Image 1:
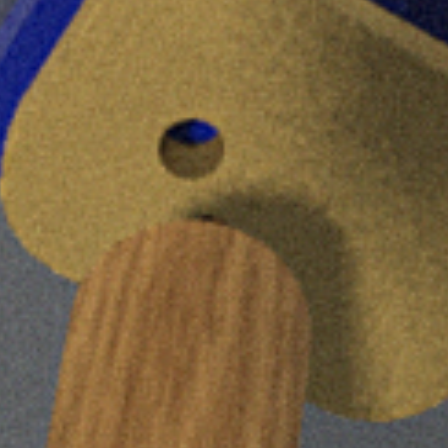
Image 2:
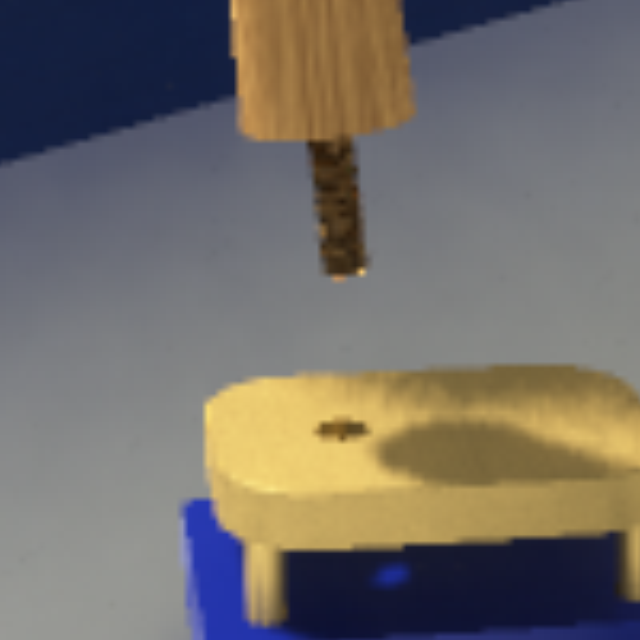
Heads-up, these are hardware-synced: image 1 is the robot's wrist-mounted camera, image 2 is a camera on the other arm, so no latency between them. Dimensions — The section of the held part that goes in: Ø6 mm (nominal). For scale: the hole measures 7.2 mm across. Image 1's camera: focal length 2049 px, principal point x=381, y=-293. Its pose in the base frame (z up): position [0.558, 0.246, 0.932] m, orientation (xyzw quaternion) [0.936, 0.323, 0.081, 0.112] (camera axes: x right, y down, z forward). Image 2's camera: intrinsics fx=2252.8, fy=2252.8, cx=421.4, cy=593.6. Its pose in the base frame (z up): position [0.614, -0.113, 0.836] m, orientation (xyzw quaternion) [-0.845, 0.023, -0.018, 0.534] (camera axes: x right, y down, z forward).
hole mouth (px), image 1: x=191, y=149
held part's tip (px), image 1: x=203, y=241
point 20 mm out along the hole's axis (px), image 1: x=189, y=244
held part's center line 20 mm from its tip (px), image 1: x=189, y=339
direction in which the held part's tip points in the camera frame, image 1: [-0.02, -0.18, 0.98]
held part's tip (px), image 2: x=345, y=270
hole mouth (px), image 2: x=342, y=429
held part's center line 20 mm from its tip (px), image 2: x=327, y=113
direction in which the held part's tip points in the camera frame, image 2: [0.09, 0.91, 0.40]
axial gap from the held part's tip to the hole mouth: 21.0 mm
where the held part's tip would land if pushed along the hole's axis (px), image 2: x=346, y=425
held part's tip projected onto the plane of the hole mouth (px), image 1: x=204, y=141
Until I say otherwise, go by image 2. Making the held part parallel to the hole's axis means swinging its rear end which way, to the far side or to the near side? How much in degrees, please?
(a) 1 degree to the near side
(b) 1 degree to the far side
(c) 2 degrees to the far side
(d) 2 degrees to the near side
d
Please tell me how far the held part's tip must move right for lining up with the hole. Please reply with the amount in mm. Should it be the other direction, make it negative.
-0.6
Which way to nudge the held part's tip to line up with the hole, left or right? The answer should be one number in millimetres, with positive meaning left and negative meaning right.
0.6
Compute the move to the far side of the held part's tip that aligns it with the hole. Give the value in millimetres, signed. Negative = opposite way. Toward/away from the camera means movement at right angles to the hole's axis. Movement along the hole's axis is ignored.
-1.6
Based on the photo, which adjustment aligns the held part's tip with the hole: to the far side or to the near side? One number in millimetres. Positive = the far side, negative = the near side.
-1.6
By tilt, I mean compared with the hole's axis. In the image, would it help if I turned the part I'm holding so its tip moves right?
No
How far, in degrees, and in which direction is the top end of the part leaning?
6° to the left
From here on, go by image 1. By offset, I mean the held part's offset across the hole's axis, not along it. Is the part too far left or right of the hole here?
right
